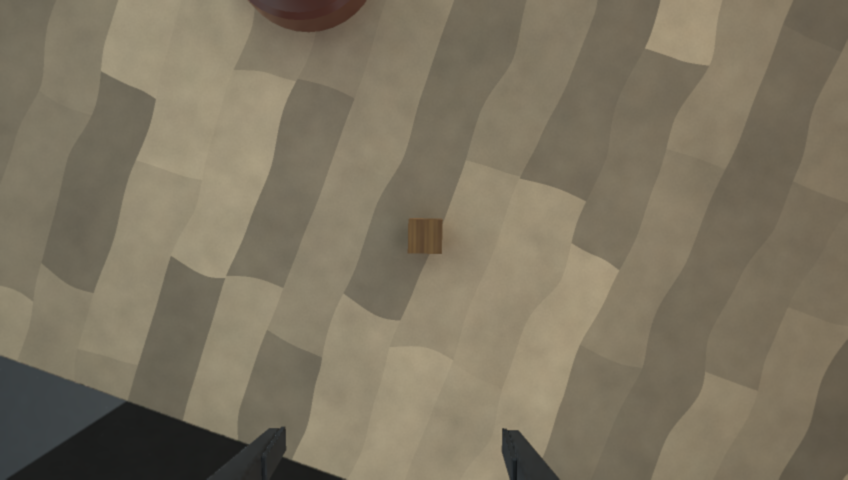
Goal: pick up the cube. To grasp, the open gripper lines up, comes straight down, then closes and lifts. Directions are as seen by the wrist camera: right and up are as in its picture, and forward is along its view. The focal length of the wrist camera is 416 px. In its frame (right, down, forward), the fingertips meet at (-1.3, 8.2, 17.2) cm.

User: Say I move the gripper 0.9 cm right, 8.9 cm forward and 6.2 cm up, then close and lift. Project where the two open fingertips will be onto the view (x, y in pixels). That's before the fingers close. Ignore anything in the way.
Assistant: (347, 271) and (490, 272)

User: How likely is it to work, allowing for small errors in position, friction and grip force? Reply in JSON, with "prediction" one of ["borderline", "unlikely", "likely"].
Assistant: {"prediction": "unlikely"}

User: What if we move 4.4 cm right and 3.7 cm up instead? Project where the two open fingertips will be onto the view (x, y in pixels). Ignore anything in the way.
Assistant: (391, 349) and (608, 350)

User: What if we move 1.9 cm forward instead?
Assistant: (300, 418) and (493, 419)
